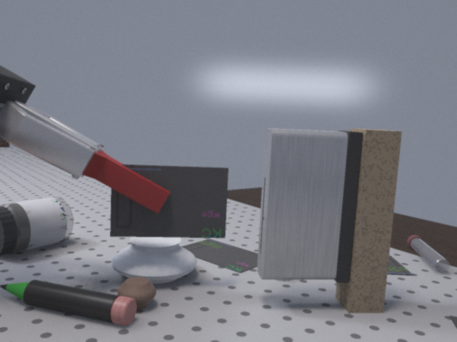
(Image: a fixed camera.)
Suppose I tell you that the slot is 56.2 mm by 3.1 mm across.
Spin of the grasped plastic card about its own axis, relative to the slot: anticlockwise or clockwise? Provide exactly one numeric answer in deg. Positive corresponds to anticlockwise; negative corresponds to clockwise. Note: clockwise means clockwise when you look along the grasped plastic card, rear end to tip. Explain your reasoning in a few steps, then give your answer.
Across its tip, its midline runs from x=225, y=236 to x=228, y=169
Matched to the slot, that would run from x=225, y=235 to x=228, y=169
So it's rolled about 2° anticlockwise
So: +2
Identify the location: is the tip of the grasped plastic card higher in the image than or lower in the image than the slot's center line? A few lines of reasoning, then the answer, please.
Tip at x=226, y=203, slot at x=262, y=216
Gap along the axis ≈ 22.1 mm
Pushed straight in, it lands at x=255, y=203
Its miss has a component of 12.9 px toward the top of the picture
Scale that way ≈ 1.37 px/mm
Offset = 12.9 / 1.37 = 9.4 mm
So: Higher
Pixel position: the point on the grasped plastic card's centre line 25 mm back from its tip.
x=193, y=202
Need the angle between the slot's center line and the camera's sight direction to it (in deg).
77 degrees
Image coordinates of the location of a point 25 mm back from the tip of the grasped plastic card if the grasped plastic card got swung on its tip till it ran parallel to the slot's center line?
x=193, y=202
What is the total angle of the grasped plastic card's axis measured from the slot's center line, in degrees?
0 degrees
